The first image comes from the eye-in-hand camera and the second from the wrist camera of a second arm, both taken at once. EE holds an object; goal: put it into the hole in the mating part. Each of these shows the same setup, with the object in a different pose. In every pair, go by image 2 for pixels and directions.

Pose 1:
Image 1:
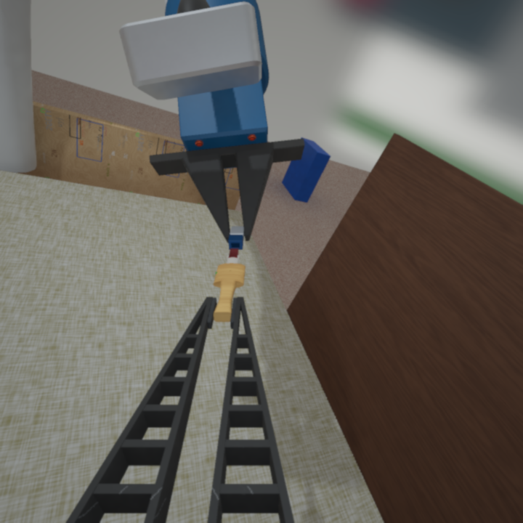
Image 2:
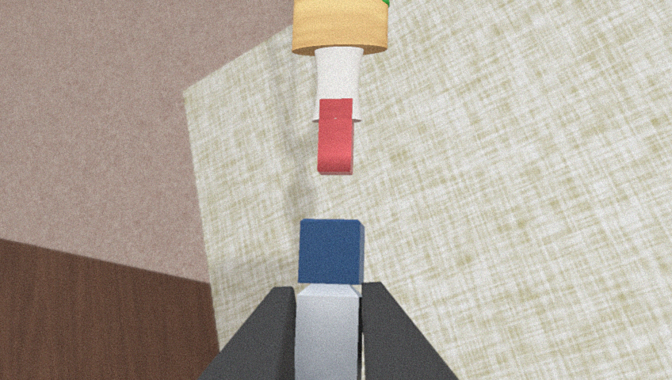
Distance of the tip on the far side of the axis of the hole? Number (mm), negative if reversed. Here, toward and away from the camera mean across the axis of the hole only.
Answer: 0.0
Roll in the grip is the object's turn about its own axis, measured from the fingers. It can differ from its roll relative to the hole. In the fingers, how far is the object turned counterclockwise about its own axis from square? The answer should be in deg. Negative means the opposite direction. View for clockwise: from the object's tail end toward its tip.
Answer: 0
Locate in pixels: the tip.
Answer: (335,173)
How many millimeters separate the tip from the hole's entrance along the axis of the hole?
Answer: 7.0 mm

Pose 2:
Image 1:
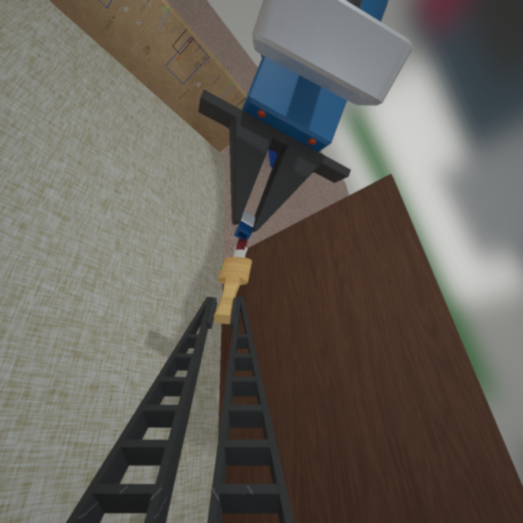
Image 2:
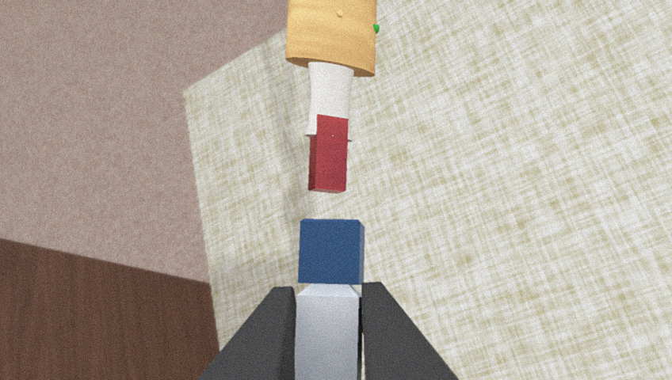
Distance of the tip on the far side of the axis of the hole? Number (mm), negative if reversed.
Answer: +0.5
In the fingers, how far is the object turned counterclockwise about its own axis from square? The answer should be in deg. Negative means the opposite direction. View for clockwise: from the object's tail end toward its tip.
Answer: 0
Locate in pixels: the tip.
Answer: (326,191)
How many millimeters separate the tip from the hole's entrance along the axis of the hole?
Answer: 4.4 mm

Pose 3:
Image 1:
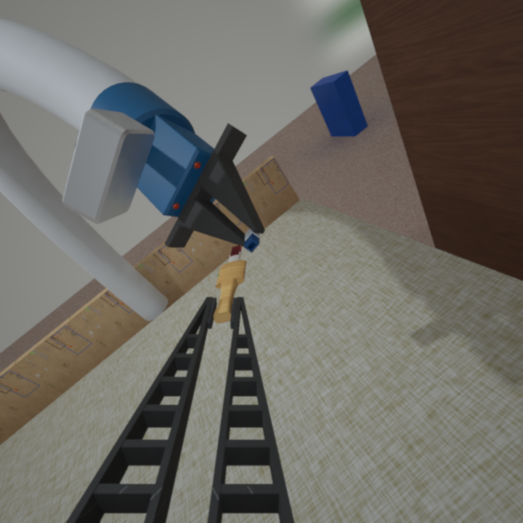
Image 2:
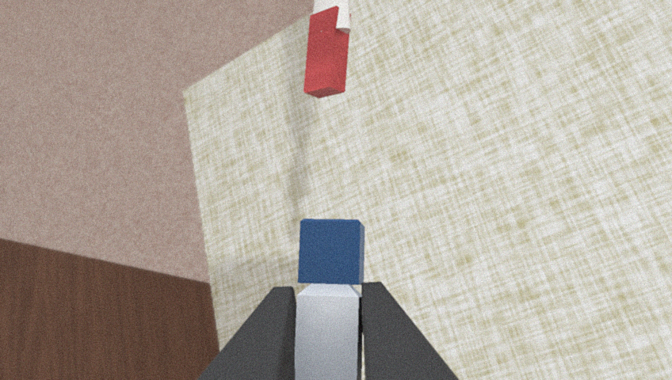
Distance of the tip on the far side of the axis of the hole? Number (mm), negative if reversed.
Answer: -10.1
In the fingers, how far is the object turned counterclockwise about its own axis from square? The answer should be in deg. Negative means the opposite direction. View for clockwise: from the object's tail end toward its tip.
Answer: +18
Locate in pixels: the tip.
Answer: (324,92)
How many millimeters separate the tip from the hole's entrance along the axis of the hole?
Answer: 15.8 mm
